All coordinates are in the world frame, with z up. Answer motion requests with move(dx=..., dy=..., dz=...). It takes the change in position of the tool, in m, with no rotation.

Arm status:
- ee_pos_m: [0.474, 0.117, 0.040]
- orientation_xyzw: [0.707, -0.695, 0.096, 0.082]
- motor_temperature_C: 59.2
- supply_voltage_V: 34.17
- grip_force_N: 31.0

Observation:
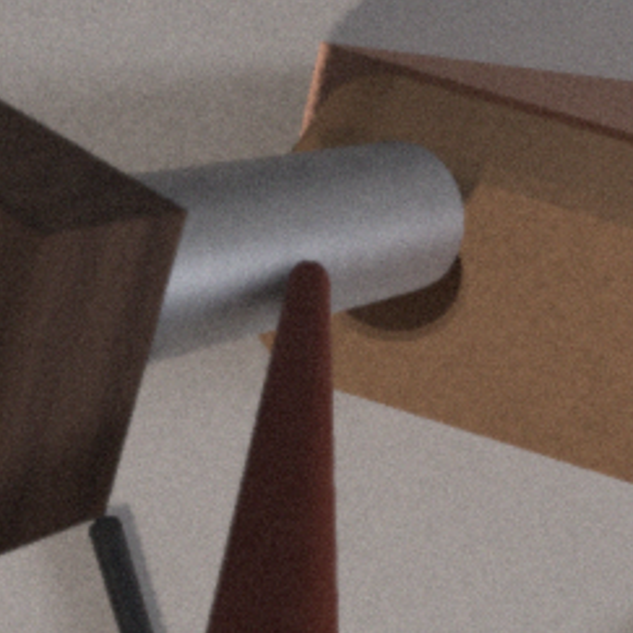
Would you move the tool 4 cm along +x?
move(dx=0.040, dy=0.000, dz=0.000)
